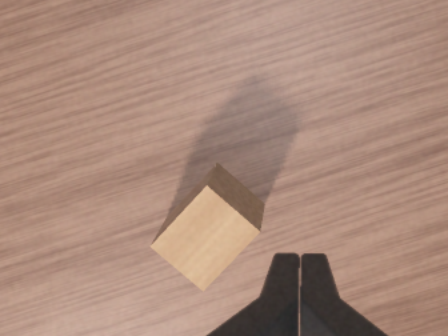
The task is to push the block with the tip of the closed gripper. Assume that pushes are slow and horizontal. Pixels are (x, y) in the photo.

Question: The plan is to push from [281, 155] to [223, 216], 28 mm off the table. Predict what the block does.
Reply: It slides along with almost no turn.
